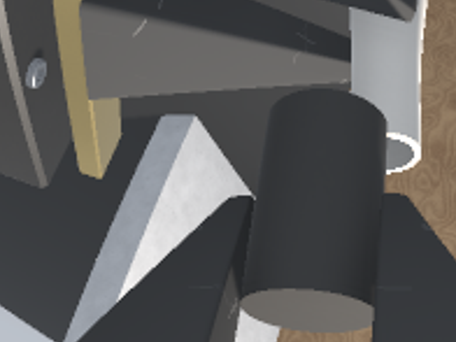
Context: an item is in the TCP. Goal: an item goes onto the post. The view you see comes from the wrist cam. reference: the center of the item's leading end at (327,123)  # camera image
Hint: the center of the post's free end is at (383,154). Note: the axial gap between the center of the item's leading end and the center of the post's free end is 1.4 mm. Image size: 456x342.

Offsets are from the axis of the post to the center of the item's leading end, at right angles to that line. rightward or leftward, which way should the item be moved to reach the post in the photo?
rightward

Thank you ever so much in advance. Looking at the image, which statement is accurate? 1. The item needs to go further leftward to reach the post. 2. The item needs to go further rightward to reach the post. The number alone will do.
2

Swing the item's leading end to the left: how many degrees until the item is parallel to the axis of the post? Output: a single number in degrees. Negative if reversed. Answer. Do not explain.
1.1

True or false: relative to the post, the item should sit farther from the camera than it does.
True

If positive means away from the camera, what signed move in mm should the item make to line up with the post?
+8 mm

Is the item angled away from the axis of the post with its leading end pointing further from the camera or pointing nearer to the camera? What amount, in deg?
nearer, 1.1 degrees
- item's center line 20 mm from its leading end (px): (312,277)
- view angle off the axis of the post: 57.1 degrees
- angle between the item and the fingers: 17.4 degrees
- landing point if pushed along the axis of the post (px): (328,114)
